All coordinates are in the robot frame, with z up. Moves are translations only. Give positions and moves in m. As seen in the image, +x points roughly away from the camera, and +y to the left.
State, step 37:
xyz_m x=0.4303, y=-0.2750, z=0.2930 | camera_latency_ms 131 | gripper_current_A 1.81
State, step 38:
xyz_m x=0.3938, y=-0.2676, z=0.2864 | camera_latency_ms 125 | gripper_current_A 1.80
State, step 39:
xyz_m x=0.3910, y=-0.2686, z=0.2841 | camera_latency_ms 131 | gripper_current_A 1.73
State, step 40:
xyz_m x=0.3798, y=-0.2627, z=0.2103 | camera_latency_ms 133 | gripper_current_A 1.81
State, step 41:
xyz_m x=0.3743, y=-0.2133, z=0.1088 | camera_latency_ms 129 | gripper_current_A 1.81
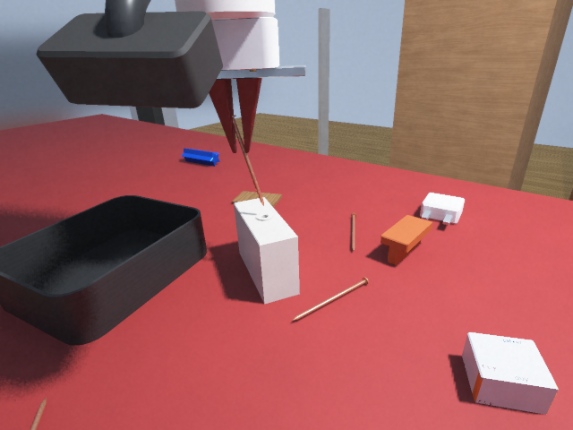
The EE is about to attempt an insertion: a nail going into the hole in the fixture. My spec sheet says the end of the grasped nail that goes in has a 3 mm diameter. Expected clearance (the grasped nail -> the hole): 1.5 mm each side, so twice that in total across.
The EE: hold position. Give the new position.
x=0.3743, y=-0.2133, z=0.1088
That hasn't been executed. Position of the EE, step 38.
x=0.3938, y=-0.2676, z=0.2864
